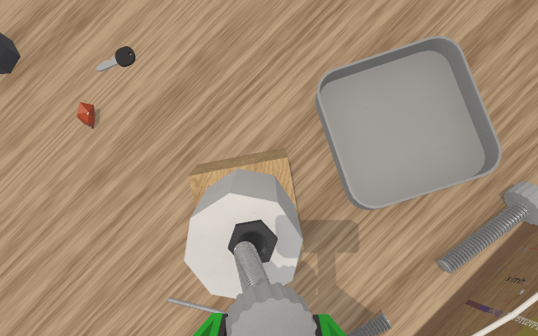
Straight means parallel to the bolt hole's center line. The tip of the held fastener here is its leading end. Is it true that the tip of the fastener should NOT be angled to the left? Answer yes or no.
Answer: yes
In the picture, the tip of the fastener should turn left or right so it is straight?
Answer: right
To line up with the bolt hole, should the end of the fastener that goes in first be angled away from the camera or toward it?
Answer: toward
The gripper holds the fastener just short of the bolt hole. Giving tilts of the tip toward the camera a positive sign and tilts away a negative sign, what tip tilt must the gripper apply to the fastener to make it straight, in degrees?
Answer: +6°
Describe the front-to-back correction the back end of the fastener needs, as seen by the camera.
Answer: Leaning away from the camera
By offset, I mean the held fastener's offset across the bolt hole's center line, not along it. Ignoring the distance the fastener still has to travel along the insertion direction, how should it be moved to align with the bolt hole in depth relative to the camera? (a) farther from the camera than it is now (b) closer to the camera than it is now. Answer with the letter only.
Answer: b
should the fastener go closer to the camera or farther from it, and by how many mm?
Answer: closer to the camera, 4 mm
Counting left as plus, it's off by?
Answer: 5 mm
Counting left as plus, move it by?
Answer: -5 mm
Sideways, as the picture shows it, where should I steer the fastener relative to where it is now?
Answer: Further right
